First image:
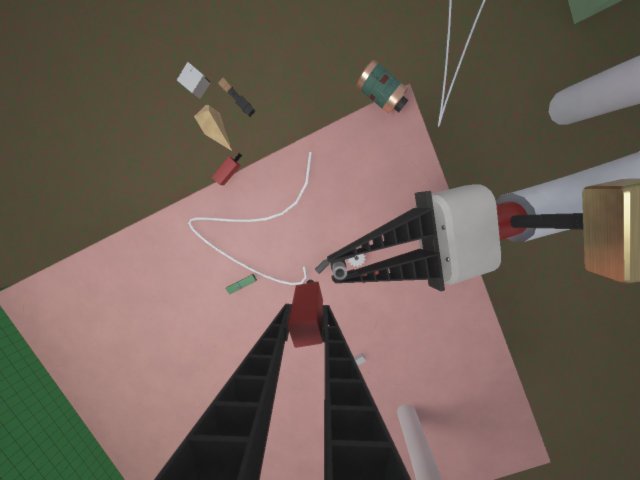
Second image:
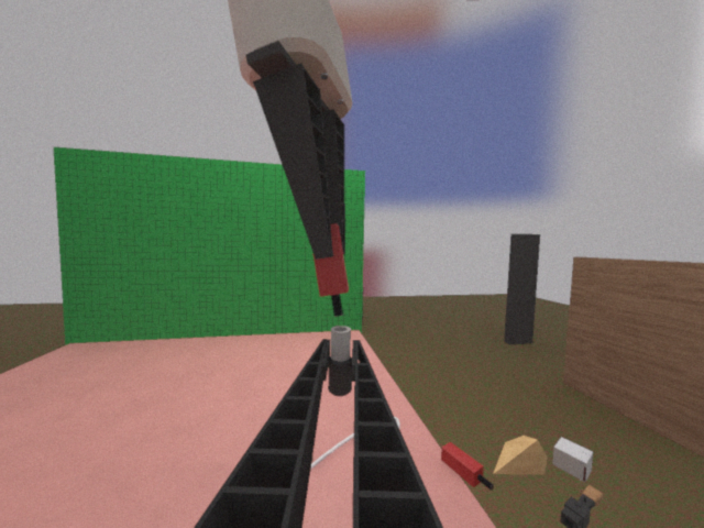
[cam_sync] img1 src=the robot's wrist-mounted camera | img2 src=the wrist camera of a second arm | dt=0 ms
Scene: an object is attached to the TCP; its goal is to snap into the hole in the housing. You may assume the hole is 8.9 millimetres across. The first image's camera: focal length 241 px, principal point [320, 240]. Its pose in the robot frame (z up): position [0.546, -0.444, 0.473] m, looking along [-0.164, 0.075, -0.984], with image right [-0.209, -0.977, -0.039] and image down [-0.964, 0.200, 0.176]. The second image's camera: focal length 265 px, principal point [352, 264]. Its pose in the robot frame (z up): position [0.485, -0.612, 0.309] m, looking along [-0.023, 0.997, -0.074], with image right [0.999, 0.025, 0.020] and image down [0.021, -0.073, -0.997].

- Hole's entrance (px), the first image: [339, 273]
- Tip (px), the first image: [310, 282]
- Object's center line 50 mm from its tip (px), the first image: [307, 316]
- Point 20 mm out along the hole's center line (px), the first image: [341, 280]
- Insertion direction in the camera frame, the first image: [0.02, -0.17, 0.98]
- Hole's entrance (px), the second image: [340, 329]
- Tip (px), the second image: [338, 315]
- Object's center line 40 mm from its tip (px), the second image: [330, 264]
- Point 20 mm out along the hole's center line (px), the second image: [341, 299]
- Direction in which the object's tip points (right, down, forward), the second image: [0.16, 0.99, 0.05]
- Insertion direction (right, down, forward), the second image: [-0.02, 1.00, 0.09]
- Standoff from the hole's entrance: 0.8 mm
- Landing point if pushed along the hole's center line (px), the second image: [338, 316]
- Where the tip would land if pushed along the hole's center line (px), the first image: [310, 282]
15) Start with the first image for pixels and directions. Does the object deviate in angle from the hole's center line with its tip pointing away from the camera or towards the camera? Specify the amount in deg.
Towards, 10 deg
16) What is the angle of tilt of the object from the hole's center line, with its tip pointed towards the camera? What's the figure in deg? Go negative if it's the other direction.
10
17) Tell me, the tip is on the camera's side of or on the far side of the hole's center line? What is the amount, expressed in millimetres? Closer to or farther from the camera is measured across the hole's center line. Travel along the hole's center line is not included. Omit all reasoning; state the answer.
Far side, 9.5 mm
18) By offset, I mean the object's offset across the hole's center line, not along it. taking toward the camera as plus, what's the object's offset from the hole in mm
-9.5 mm
